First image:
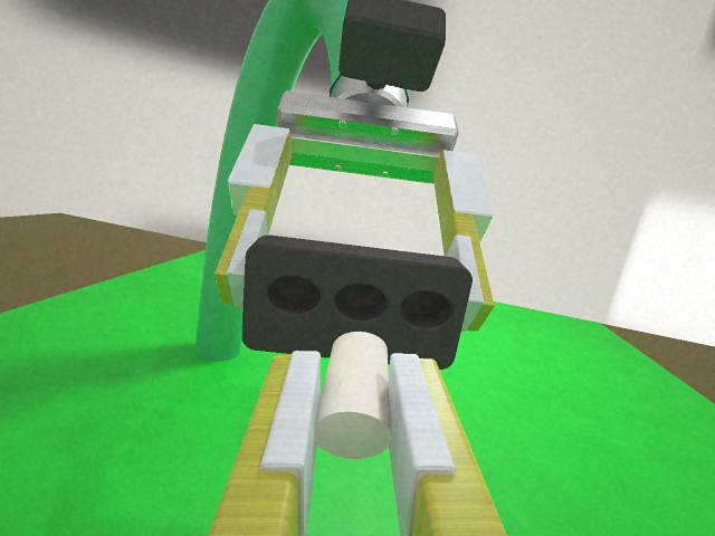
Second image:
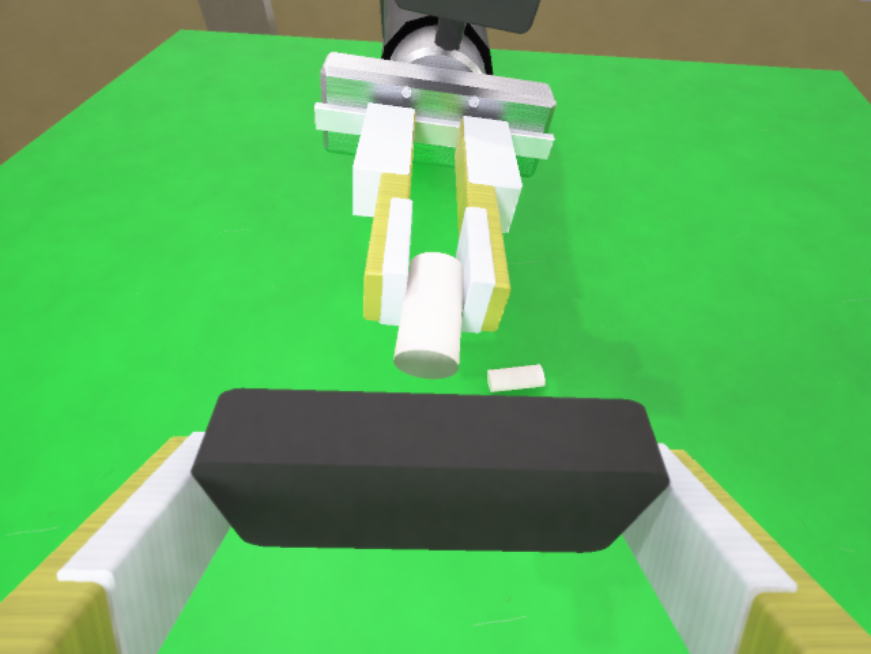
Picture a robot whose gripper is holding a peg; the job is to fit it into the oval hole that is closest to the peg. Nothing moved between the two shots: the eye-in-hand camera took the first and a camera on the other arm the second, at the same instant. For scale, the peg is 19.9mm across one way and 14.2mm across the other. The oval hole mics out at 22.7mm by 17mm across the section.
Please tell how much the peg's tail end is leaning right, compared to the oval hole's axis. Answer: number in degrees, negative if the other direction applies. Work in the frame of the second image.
+4
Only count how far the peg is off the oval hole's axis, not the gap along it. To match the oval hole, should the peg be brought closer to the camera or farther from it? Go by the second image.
Closer
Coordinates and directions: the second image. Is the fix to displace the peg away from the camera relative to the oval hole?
No
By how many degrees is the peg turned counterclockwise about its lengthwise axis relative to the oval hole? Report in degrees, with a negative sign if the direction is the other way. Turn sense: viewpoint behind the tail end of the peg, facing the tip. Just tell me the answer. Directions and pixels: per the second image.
+5
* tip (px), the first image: (359, 349)
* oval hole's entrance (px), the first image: (360, 303)
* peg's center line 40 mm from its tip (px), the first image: (353, 422)
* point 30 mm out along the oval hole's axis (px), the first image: (363, 335)
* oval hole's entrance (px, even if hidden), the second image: (423, 438)
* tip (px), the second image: (426, 364)
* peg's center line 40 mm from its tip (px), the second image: (435, 276)
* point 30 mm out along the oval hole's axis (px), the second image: (426, 346)
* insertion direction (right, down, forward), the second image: [0.00, 0.74, -0.67]
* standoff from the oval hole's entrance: 28.4 mm
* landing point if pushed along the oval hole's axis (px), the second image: (424, 450)
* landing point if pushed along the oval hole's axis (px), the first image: (358, 317)
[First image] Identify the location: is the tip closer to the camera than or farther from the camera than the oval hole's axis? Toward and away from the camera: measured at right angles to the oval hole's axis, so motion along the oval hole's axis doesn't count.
farther
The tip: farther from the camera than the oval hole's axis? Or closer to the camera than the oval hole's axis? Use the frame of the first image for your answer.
farther
